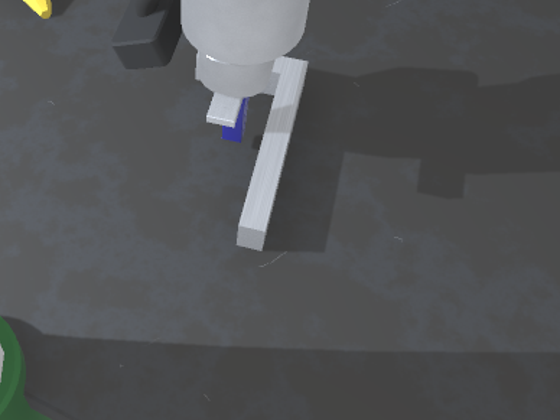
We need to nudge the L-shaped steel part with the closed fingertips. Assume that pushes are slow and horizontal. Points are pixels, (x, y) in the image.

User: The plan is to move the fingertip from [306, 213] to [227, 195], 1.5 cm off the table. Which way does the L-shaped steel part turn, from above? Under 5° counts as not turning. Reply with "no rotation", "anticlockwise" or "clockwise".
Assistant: clockwise
